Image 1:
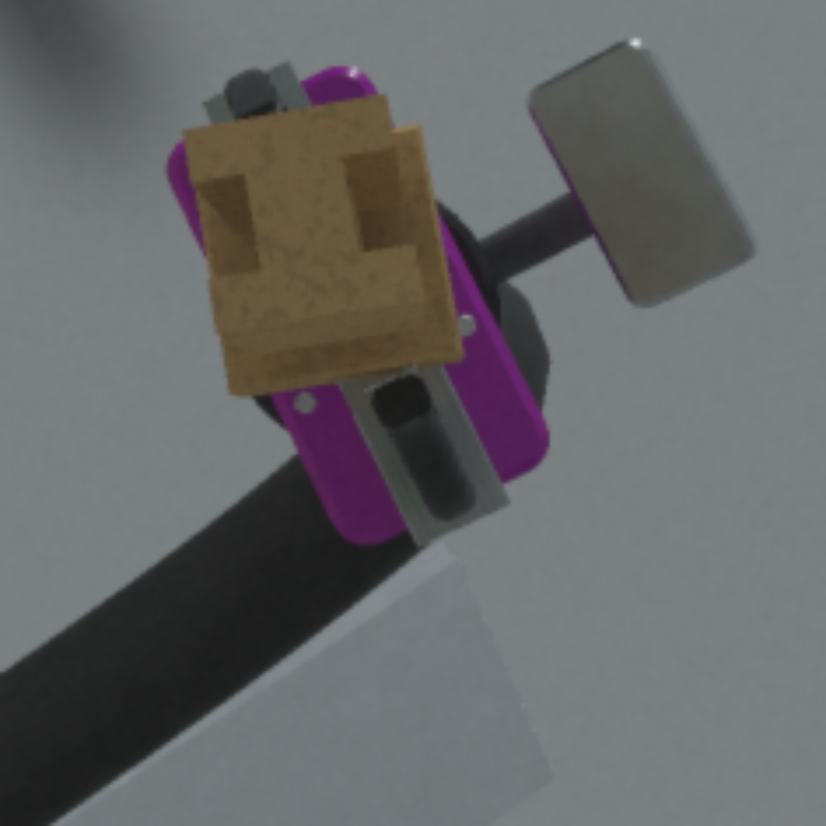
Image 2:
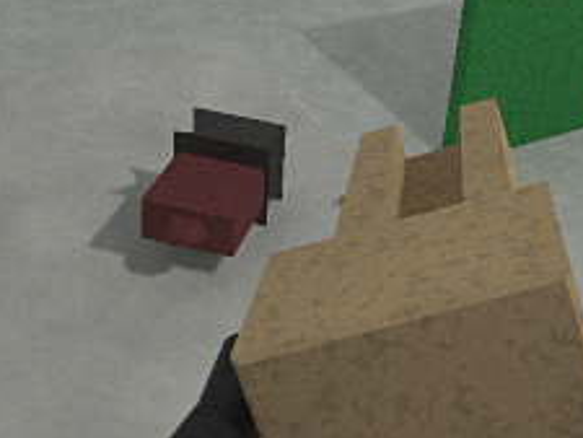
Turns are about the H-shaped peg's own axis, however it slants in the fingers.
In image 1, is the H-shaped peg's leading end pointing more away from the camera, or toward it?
toward

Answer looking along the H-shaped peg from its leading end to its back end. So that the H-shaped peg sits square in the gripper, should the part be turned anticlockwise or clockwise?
anticlockwise

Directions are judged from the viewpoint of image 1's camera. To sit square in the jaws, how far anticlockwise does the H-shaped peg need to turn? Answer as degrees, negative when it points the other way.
16
